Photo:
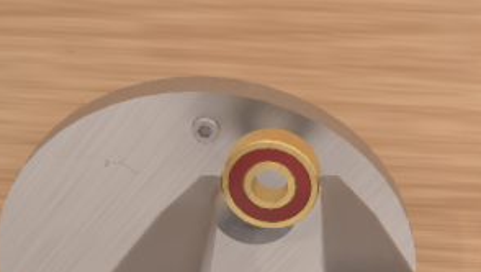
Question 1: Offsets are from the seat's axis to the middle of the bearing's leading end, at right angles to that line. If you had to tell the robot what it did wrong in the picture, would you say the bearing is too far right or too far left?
I'd say it's too far right.
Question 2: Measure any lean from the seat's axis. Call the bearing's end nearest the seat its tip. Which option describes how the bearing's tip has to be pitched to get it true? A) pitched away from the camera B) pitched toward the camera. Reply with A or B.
B
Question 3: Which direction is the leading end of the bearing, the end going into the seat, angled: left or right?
right
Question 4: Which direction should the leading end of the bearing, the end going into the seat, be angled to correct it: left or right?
left
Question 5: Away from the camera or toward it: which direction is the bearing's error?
Toward the camera.
